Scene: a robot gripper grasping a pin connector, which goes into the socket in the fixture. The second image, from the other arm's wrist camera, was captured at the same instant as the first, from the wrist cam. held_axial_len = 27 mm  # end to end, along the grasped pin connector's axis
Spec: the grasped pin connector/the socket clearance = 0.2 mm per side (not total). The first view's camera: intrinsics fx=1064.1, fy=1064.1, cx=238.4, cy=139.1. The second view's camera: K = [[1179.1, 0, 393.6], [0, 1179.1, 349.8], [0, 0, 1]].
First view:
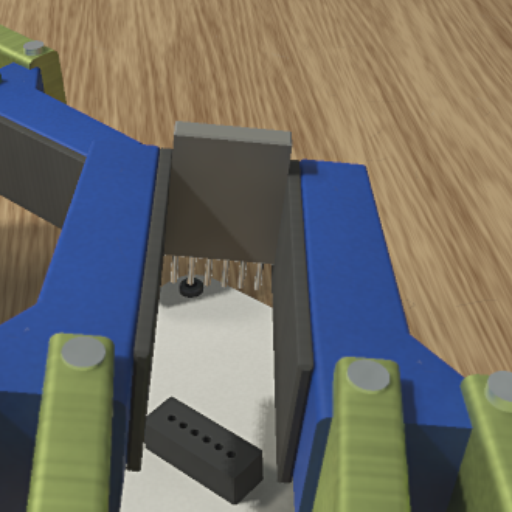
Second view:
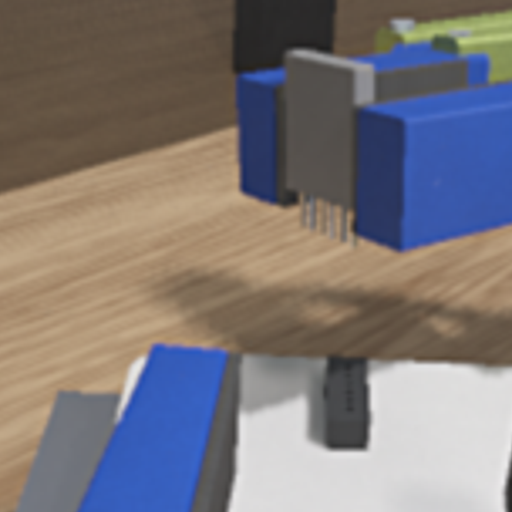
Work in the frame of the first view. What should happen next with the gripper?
Swing the pin connector's top 8° left and 3° away from the camera, pivoting on its tip. Roll it 39° clockwise, as seen from its top. Shift the pin connector 0.0037 m left and 0.0034 m towards the camera. Then guide it straight in.
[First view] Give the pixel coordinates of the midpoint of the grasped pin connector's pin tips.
(215, 284)
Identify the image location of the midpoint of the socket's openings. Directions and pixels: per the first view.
(201, 435)
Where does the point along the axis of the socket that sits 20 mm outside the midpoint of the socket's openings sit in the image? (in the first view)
(194, 340)
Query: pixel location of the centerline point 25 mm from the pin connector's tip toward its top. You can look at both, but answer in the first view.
(231, 146)
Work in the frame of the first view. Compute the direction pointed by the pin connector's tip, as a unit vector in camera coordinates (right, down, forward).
[-0.10, 0.84, 0.53]
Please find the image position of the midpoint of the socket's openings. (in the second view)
(348, 387)
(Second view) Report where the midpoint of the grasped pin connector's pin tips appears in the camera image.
(328, 236)
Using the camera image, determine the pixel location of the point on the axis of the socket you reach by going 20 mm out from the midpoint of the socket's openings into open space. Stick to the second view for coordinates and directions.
(356, 282)
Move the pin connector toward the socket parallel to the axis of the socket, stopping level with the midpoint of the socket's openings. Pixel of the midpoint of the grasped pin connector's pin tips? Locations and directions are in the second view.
(318, 384)
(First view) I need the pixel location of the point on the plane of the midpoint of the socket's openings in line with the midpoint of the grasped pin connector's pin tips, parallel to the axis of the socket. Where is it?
(222, 418)
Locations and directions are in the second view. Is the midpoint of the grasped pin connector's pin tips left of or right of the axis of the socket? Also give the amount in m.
Left, 0.0050 m
